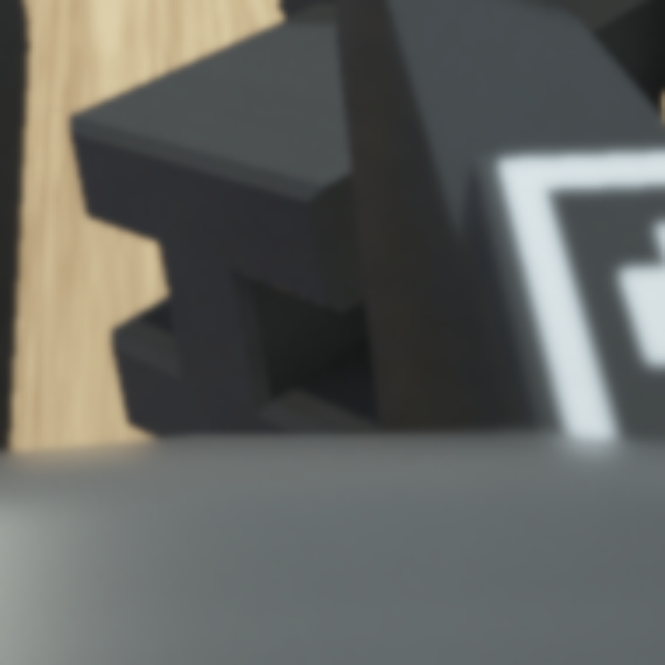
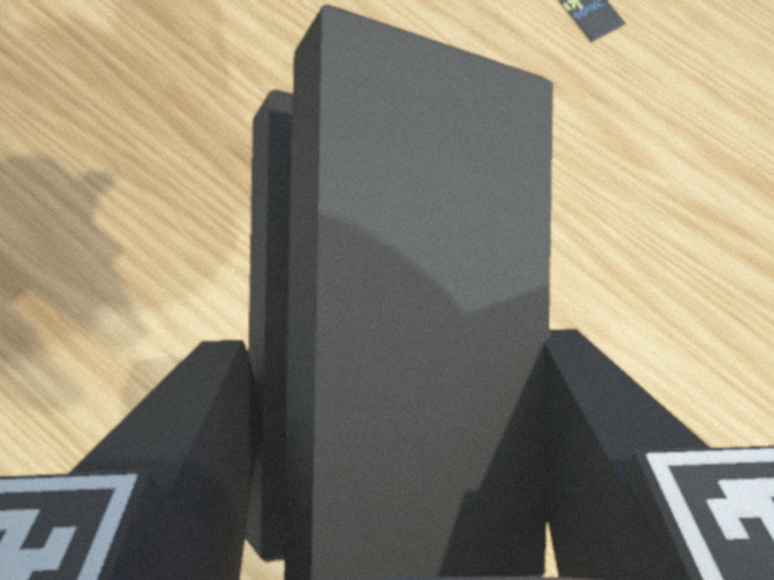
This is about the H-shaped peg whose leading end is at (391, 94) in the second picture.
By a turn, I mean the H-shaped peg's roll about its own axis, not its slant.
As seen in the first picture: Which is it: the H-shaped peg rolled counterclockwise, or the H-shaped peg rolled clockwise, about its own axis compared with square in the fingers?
counterclockwise

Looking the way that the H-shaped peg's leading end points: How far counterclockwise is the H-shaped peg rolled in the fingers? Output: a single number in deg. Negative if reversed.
-27
